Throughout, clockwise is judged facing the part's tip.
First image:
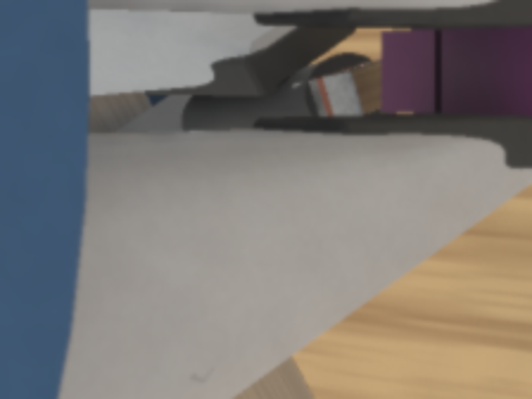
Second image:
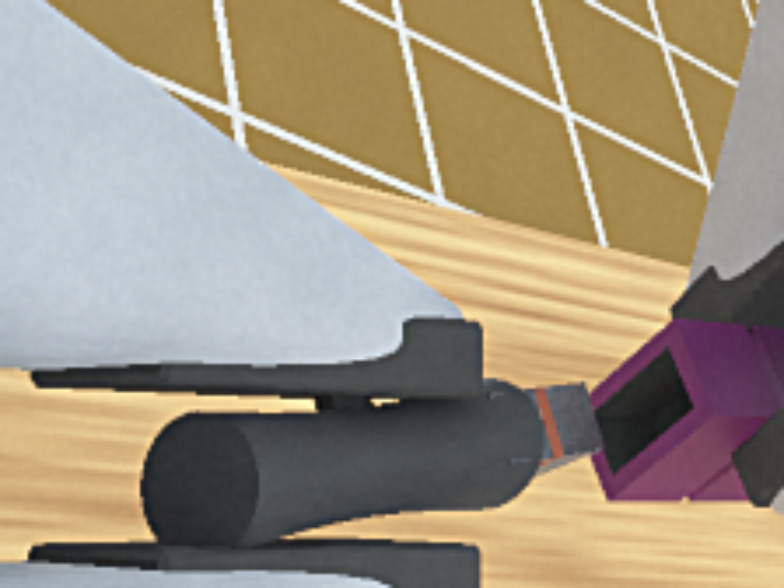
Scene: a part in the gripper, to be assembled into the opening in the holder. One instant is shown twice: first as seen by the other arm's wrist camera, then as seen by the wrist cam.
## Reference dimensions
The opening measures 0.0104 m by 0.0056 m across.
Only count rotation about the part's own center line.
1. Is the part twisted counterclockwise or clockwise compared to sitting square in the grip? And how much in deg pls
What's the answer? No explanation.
17° clockwise
